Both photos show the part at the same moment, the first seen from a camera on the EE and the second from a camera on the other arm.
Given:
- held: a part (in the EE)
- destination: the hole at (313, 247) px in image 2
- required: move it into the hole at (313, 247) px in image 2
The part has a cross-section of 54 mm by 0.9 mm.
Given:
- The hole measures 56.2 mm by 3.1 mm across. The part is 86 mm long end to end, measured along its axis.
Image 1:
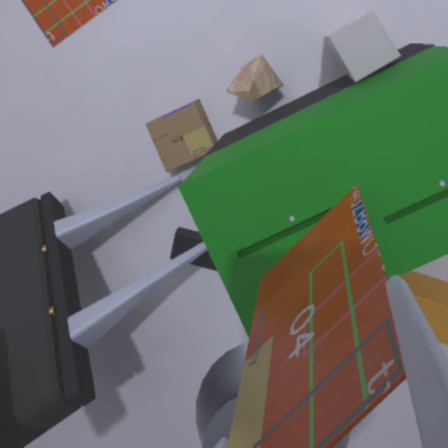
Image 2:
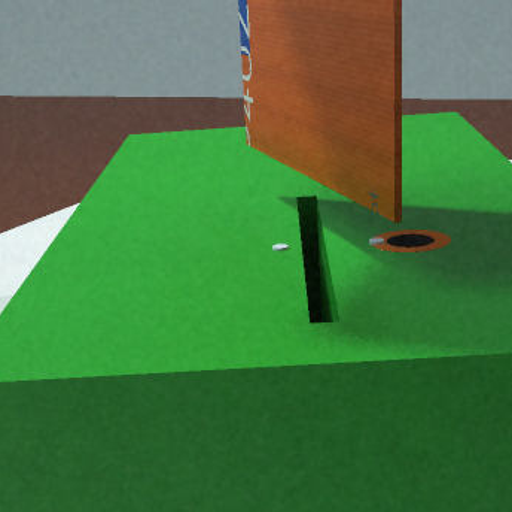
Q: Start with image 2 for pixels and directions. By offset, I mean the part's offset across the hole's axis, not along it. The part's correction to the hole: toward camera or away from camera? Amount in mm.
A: Toward camera, 5.9 mm.
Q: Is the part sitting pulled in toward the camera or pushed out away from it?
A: Pushed out away from the camera, 5.9 mm.
